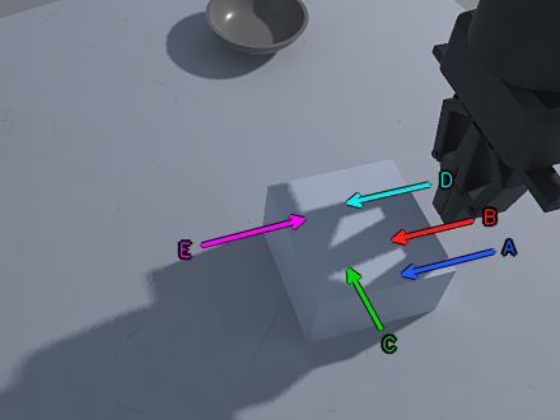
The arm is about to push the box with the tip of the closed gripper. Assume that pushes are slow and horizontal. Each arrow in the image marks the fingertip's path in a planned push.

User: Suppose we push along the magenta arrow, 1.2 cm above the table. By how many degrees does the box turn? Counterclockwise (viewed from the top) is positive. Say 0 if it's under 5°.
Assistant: -14
